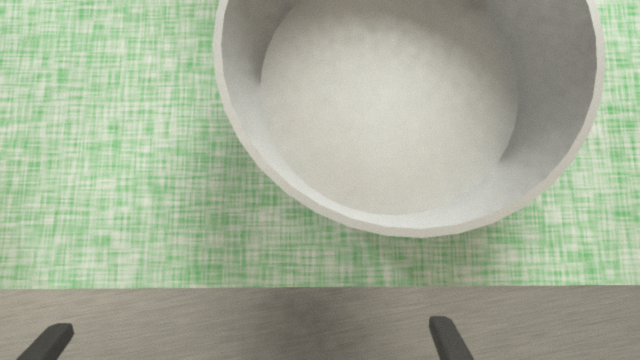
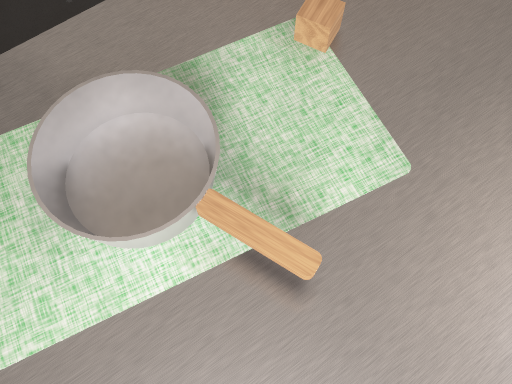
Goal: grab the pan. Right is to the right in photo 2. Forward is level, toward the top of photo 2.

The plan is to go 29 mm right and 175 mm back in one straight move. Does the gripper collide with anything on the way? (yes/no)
no
